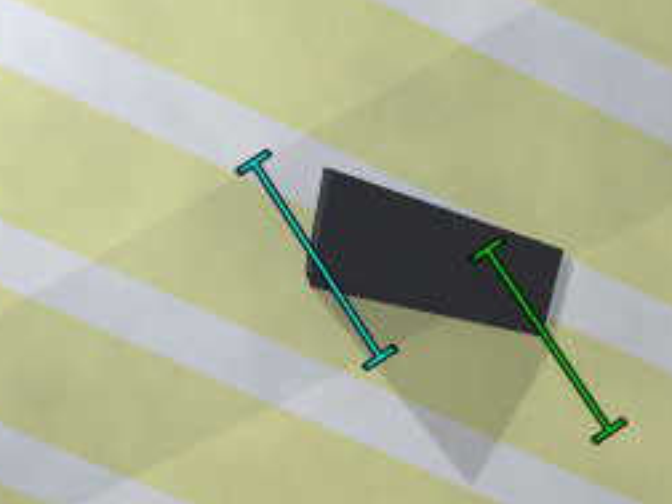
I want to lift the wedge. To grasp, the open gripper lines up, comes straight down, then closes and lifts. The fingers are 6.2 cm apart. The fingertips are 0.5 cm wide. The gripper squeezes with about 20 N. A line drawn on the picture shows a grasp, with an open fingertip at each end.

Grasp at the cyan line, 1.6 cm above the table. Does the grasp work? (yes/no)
no
